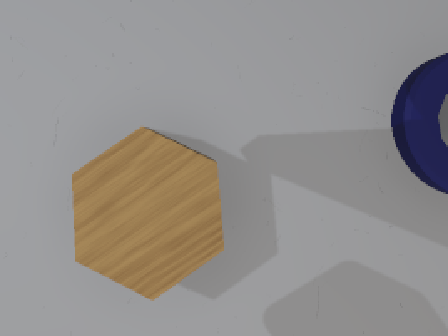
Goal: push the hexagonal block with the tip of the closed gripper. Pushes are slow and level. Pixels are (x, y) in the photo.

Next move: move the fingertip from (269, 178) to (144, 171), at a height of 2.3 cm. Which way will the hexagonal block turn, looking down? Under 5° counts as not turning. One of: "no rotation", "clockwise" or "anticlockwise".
anticlockwise
